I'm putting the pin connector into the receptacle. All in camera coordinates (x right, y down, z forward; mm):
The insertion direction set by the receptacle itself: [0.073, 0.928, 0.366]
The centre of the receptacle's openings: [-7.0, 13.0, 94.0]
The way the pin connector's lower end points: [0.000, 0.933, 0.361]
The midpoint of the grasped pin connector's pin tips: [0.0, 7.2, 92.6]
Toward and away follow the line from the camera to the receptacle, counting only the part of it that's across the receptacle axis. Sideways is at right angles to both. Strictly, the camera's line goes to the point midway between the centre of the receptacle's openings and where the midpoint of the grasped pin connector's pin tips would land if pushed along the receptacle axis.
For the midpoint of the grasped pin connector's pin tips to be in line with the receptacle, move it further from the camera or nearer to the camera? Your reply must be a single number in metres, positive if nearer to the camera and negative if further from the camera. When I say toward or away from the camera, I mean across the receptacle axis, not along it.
+0.0002
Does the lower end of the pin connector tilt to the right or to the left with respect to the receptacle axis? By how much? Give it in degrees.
4° left
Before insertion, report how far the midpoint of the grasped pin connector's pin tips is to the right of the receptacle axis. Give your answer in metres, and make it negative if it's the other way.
+0.0075
